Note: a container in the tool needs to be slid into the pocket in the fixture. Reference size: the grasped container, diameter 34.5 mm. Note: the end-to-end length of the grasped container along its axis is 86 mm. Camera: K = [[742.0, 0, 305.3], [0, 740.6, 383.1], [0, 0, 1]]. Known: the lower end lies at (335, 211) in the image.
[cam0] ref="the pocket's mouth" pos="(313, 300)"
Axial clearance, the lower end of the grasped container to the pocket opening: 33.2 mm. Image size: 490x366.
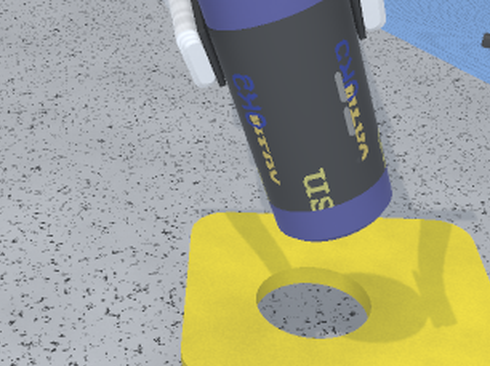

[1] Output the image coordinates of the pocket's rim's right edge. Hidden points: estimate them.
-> (371, 307)
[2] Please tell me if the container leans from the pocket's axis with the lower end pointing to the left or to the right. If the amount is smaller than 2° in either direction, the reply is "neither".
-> Right
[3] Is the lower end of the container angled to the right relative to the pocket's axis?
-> Yes
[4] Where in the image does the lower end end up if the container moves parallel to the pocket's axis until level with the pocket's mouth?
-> (324, 301)
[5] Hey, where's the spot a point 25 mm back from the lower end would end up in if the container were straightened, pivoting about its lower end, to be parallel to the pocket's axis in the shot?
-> (345, 129)
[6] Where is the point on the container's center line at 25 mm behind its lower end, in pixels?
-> (312, 131)
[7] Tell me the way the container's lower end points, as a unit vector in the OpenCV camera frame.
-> [0.27, 0.71, 0.65]
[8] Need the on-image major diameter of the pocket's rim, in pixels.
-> 115 px
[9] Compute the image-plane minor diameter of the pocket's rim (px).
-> 71 px
